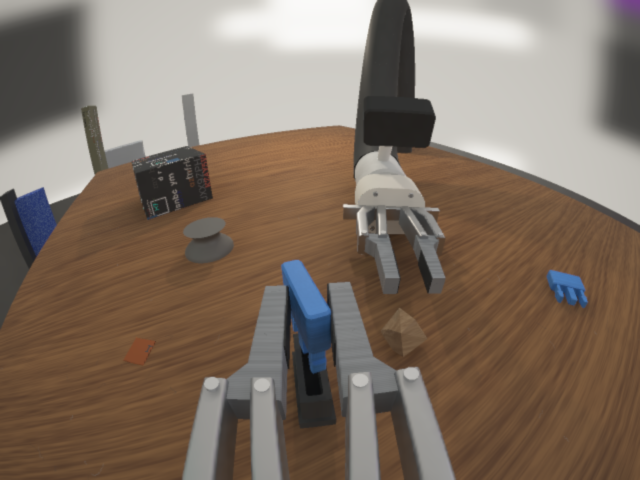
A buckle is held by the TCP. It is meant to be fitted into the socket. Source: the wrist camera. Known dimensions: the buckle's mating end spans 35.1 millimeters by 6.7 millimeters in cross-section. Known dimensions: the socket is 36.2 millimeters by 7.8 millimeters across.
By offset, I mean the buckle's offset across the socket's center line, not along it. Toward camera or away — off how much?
6 mm away from the camera.
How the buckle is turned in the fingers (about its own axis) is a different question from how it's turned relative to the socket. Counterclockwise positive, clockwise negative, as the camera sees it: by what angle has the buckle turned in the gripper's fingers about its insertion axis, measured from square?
17°
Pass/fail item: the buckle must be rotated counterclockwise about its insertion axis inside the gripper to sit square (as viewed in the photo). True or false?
False
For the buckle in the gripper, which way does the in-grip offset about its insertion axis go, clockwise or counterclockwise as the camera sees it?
counterclockwise
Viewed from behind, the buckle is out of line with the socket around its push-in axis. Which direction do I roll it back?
Clockwise
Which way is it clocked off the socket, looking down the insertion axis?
Counterclockwise
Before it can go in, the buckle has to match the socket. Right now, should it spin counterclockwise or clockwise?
clockwise
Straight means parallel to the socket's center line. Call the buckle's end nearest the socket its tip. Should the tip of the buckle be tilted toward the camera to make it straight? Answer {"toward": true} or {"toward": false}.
{"toward": false}
